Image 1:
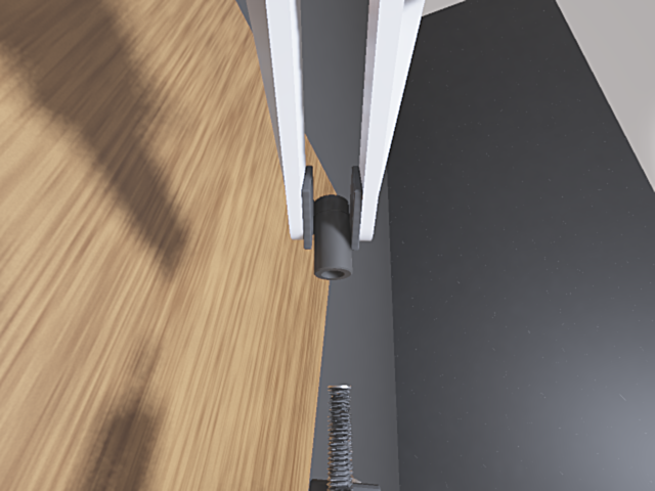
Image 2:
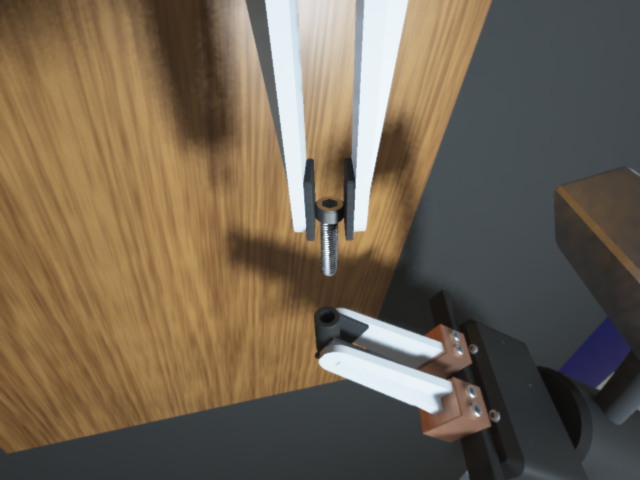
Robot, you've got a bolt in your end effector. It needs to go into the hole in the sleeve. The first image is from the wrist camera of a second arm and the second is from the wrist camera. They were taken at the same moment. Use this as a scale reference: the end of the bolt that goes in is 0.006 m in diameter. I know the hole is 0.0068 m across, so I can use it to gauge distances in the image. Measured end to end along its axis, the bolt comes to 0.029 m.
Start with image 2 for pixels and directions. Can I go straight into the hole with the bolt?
Not yet. Shift the bolt 1.0 mm left and 0.8 mm to the far side. Then guide it straight in.
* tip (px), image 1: (339, 386)
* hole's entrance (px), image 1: (333, 274)
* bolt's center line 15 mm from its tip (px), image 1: (340, 457)
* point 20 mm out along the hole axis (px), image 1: (335, 346)
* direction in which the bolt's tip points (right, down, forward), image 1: [0.01, -0.90, 0.43]
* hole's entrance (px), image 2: (327, 316)
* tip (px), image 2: (328, 270)
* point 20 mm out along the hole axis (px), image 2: (326, 286)
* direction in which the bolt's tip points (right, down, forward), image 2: [0.01, 0.77, 0.64]
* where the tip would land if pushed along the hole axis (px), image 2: (329, 318)
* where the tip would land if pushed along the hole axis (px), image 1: (335, 273)
